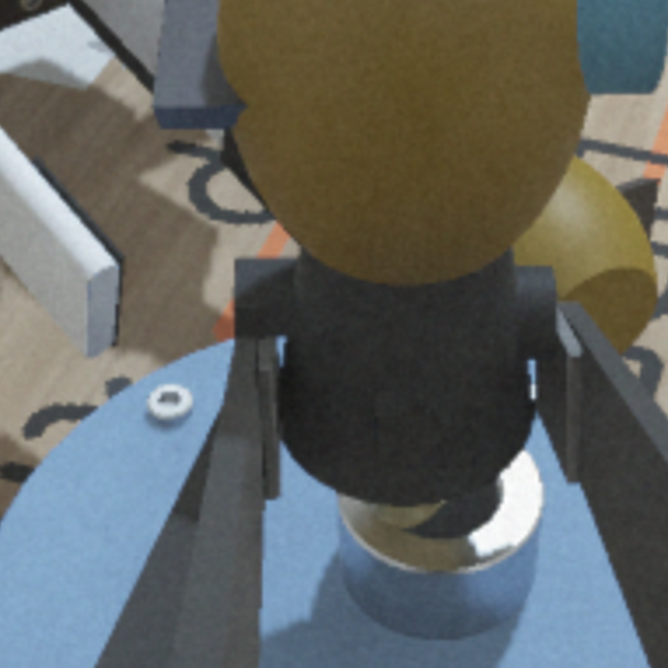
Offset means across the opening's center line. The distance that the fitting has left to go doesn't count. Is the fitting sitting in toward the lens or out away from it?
in

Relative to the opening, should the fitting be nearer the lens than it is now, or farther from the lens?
Farther

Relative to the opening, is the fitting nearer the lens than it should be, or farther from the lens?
Nearer

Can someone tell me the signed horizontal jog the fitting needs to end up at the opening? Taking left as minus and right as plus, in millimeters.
+4.1 mm
